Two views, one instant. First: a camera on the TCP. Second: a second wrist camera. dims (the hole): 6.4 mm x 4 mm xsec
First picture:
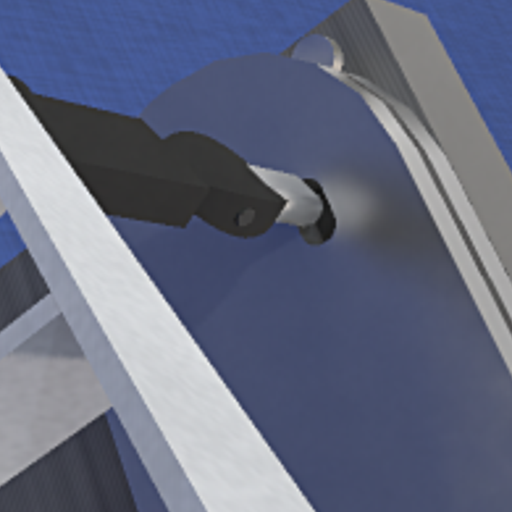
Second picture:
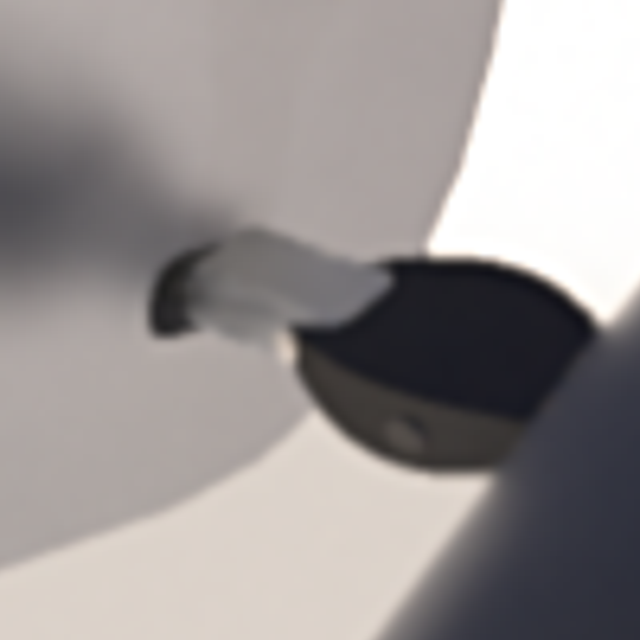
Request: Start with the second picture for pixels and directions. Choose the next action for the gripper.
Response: Twist the gripped workpiece 22° clockwise, as seen from its back end. Shift the gripped workpiece 1.1 mm toward the bottom of the picture and 1.1 mm to the near side. Then slide it straight in.
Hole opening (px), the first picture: [311, 211]
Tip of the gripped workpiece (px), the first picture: [300, 200]
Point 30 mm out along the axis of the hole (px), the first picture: [88, 167]
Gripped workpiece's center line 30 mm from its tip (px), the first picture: [76, 154]
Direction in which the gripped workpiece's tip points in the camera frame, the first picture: [0.74, 0.21, 0.63]
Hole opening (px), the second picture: [198, 290]
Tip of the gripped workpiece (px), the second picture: [225, 274]
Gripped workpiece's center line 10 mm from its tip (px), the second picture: [417, 347]
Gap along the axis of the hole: 0.2 mm
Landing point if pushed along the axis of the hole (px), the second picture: [222, 273]
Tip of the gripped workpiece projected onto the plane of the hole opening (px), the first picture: [301, 201]
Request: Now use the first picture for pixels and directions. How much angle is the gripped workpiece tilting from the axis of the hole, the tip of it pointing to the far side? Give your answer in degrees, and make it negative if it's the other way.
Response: 0
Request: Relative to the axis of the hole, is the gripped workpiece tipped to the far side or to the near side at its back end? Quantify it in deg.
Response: 0°
